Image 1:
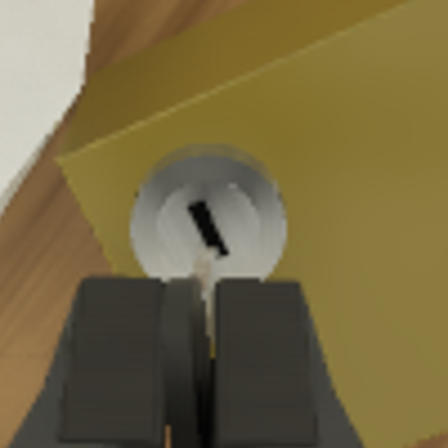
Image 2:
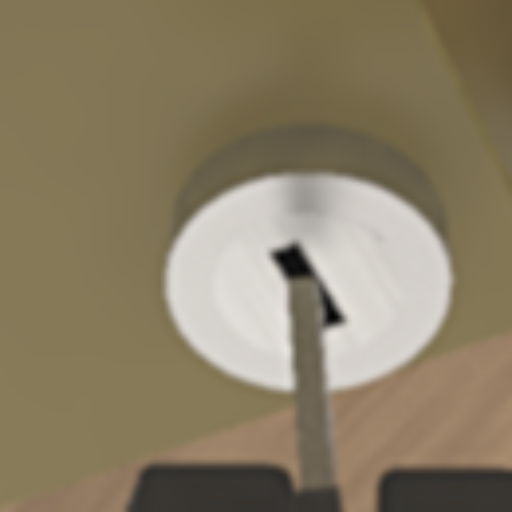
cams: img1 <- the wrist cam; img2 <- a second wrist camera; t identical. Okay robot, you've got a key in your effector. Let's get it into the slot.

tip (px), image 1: [209, 258]
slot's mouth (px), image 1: [208, 230]
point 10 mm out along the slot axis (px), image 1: [207, 255]
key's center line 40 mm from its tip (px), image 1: [185, 391]
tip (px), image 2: [305, 297]
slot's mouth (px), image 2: [308, 287]
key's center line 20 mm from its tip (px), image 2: [320, 486]
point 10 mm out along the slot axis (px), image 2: [308, 375]
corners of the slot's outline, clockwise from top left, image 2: [267, 251], [298, 240], [348, 321], [318, 332]
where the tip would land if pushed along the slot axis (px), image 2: [305, 261]
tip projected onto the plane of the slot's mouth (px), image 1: [209, 247]
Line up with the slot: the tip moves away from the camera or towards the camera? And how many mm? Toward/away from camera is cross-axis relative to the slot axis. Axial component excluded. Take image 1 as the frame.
towards, 2.6 mm
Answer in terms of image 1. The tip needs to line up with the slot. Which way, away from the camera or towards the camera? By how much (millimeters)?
towards, 2.6 mm
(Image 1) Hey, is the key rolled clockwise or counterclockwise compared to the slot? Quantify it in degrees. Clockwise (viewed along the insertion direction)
clockwise, 19°
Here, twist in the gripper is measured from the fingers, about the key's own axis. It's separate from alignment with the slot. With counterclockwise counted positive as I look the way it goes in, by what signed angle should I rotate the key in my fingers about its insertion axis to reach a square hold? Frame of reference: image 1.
-6°
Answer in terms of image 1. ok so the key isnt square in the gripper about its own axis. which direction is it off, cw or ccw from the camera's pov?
ccw
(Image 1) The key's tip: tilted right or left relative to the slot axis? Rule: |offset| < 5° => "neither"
neither
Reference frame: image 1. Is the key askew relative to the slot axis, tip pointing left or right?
right
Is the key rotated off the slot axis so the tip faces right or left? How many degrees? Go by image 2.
left, 3°
